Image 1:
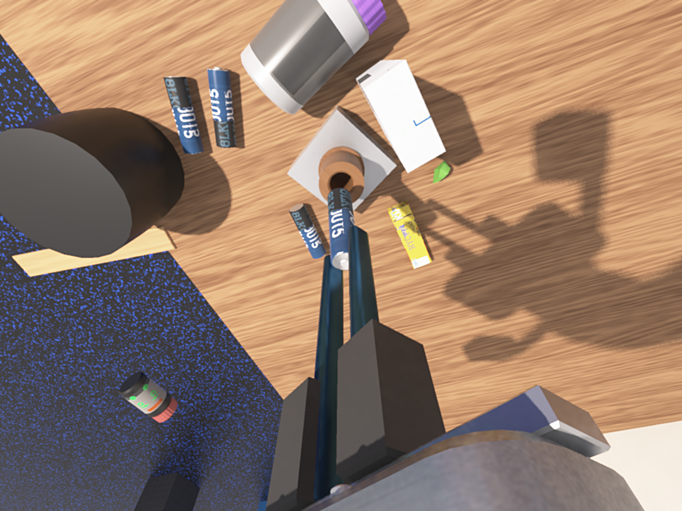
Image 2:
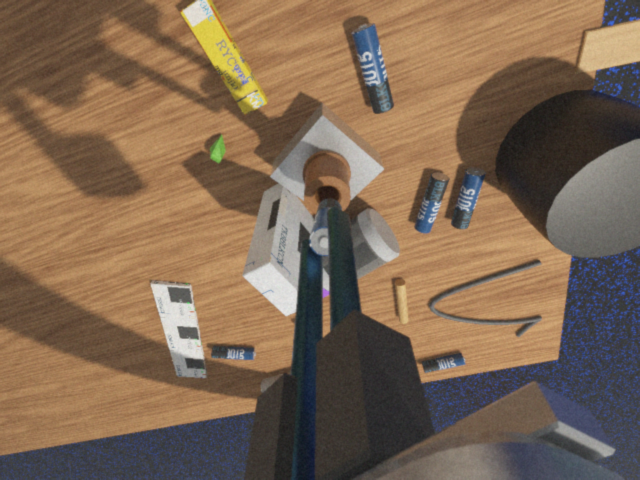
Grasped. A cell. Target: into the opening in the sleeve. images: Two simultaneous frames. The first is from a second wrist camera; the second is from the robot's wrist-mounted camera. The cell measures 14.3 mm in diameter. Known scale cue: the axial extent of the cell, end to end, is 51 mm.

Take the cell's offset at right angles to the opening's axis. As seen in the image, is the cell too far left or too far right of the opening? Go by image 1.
Too far left

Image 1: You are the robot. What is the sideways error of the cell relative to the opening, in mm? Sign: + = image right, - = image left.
-1.3 mm

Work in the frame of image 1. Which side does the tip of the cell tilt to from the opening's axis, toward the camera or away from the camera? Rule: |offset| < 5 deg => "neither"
Toward

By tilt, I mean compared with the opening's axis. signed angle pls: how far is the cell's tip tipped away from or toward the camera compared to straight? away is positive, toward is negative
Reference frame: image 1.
-17°

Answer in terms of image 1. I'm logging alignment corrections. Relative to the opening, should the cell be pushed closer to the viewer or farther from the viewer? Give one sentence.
It should be pushed closer to the viewer.

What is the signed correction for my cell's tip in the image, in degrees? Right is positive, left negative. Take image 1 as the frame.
4°
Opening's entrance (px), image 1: (341, 184)
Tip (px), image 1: (339, 197)
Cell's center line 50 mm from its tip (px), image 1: (345, 261)
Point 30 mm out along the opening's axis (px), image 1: (341, 202)
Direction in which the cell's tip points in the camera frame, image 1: [-0.06, -0.76, 0.65]
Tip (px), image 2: (329, 210)
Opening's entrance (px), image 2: (327, 197)
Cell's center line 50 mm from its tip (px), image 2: (325, 241)
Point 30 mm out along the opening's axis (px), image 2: (327, 225)
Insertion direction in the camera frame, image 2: [0.00, -0.63, 0.78]
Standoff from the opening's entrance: 17.0 mm
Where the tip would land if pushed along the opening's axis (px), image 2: (329, 194)
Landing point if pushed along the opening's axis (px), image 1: (339, 187)
